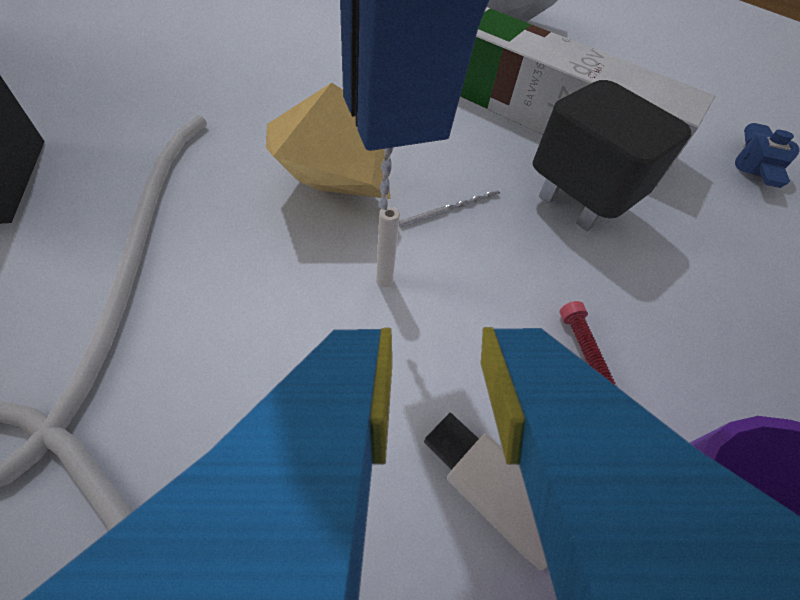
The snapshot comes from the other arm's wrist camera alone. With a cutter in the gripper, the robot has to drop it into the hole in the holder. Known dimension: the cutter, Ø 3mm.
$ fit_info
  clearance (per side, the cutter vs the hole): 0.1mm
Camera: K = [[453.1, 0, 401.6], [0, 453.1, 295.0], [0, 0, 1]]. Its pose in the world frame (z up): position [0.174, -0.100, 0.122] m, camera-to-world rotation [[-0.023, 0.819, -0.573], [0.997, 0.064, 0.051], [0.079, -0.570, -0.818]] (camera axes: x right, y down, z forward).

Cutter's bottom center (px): (382, 207)
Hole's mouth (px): (389, 213)
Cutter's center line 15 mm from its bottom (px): (385, 170)
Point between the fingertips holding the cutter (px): (395, 115)
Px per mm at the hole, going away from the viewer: 2.2
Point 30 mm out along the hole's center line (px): (395, 134)
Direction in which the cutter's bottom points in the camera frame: [-0.10, 0.53, 0.84]
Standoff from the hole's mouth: 8.1 mm
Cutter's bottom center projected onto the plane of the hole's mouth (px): (381, 225)
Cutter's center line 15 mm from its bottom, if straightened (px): (385, 168)

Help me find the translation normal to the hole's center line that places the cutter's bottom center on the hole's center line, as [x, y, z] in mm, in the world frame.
[-5.9, 2.4, 0.0]

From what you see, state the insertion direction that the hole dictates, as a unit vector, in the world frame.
[0.00, 0.00, -1.00]

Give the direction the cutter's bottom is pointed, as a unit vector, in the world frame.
[-0.04, -0.02, -1.00]

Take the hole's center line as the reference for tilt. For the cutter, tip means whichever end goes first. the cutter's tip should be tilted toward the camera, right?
yes

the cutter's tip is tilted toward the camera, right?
no

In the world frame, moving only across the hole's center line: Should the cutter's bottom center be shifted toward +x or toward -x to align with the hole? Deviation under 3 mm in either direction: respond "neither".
-x

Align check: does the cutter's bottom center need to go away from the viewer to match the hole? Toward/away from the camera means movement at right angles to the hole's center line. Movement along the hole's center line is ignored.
Yes

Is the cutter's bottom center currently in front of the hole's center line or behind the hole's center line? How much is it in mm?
In front, 5.9 mm

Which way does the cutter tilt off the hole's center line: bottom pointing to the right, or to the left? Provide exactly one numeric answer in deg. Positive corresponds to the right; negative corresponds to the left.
-1.0

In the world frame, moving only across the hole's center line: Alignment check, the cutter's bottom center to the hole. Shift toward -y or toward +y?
+y
